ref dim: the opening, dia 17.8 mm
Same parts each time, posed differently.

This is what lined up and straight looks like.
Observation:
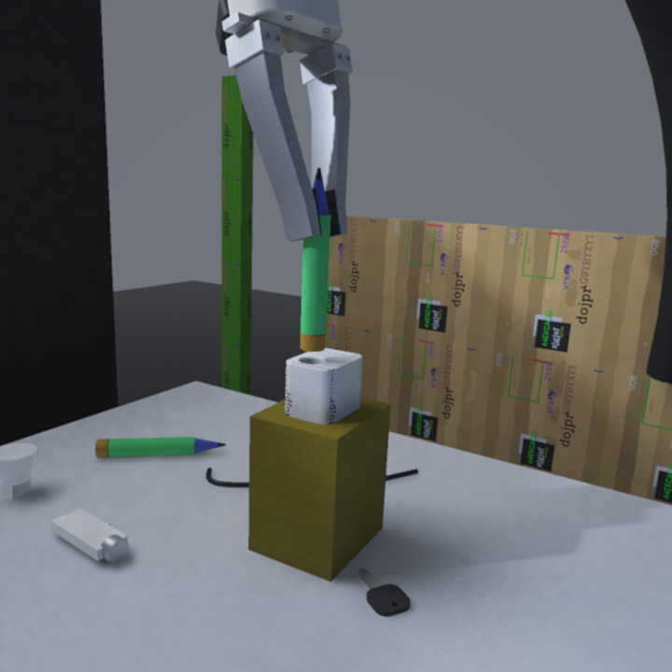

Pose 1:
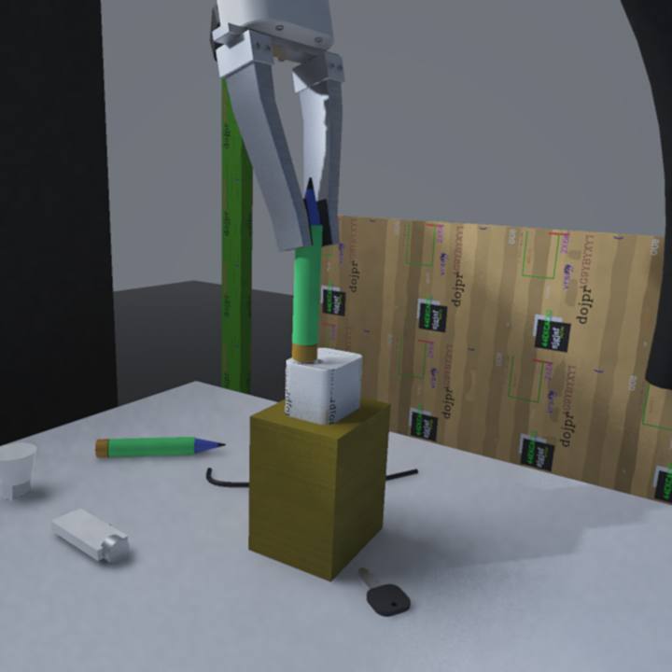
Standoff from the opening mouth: 1.6 mm

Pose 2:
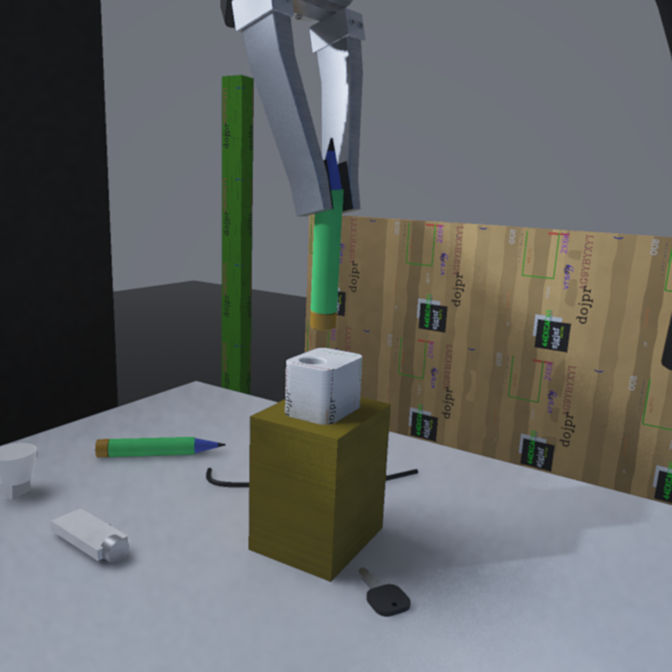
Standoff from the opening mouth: 25.6 mm

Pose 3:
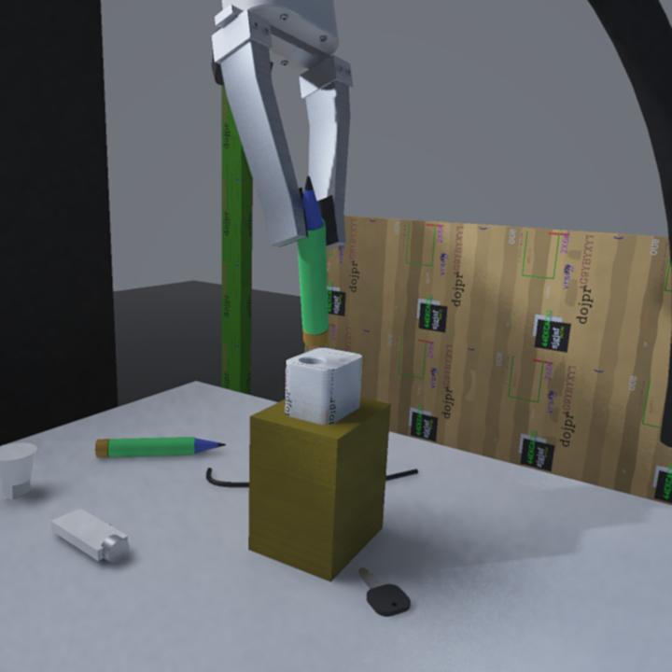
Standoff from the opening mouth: 14.2 mm

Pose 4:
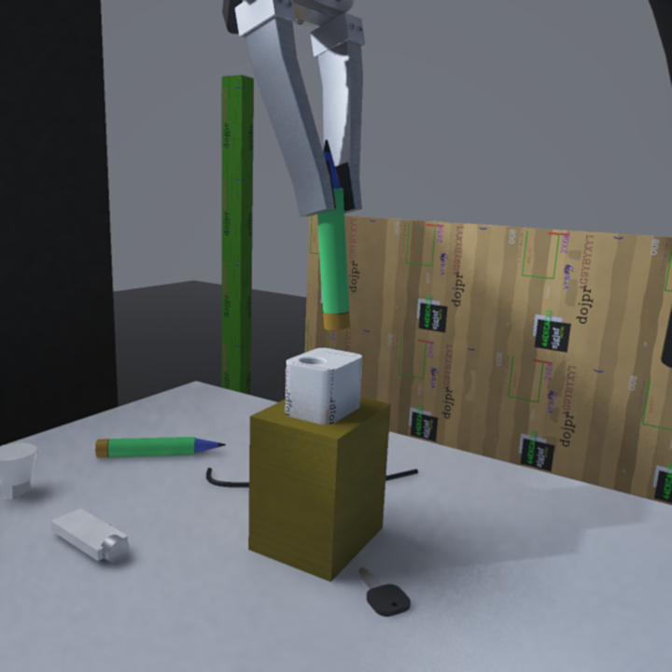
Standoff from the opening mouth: 25.2 mm

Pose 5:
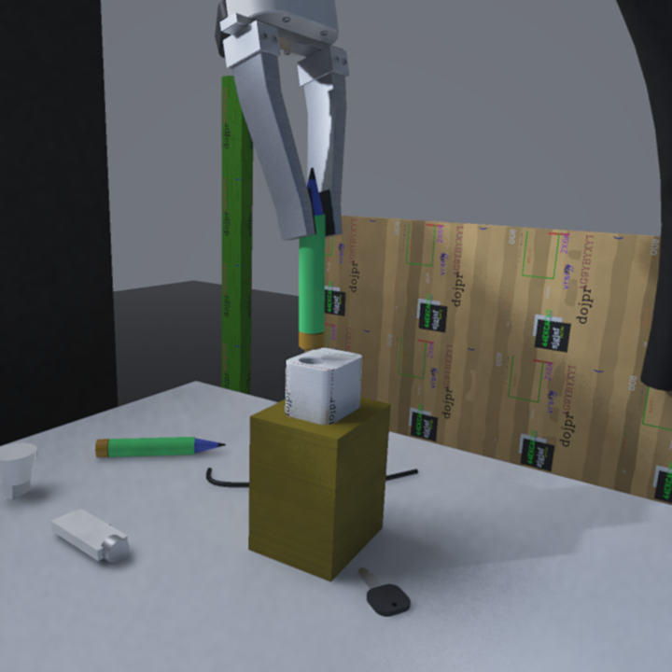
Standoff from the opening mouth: 8.0 mm

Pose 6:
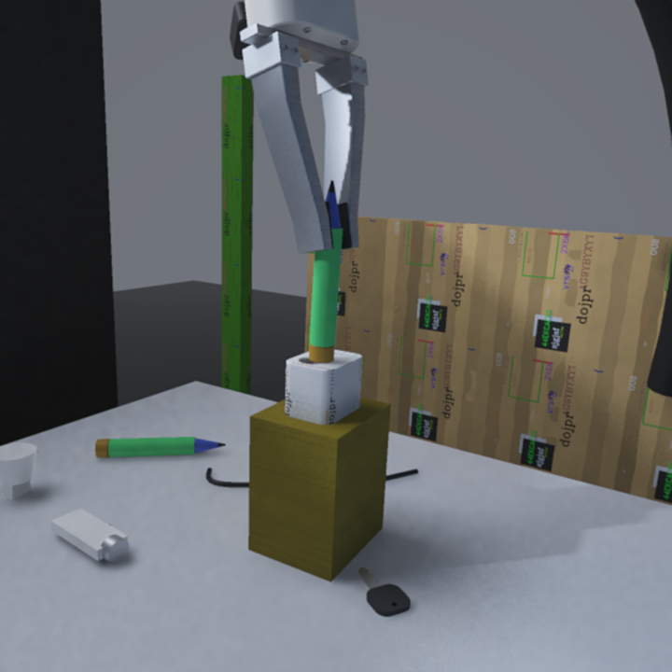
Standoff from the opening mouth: 0.5 mm

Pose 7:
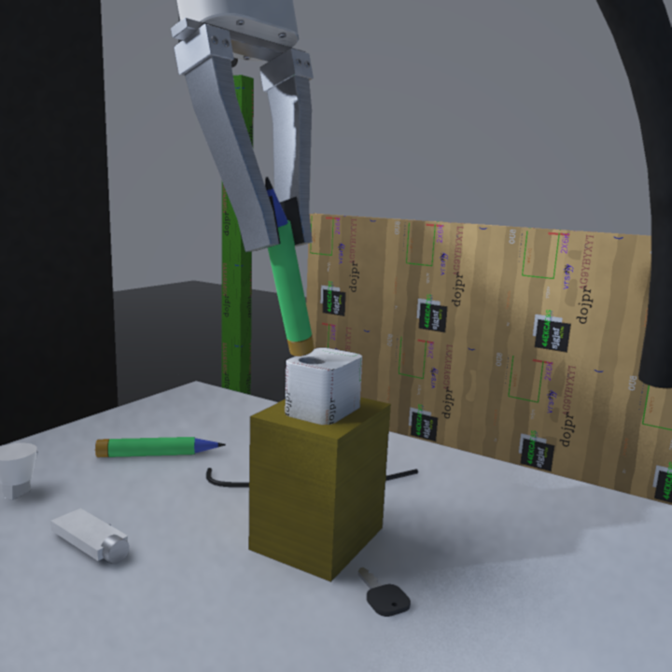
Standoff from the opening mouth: 5.5 mm
